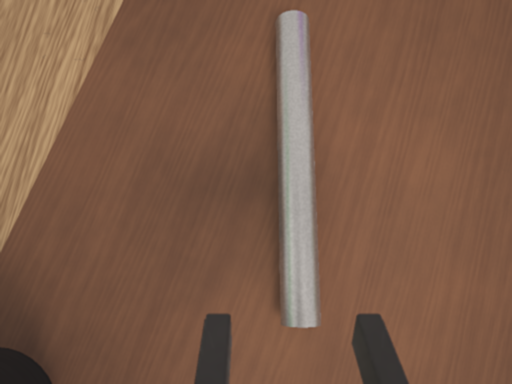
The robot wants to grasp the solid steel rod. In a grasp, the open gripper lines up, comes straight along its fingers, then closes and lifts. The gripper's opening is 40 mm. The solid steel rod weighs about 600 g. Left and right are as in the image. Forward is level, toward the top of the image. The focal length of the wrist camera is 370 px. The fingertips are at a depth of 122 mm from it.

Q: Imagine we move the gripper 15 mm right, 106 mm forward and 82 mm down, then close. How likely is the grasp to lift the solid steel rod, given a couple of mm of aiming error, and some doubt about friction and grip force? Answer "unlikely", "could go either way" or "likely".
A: could go either way

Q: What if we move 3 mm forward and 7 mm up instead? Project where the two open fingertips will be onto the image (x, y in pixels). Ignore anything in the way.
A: (230, 322) and (358, 322)

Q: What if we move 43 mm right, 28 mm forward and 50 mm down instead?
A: (329, 252) and (413, 252)
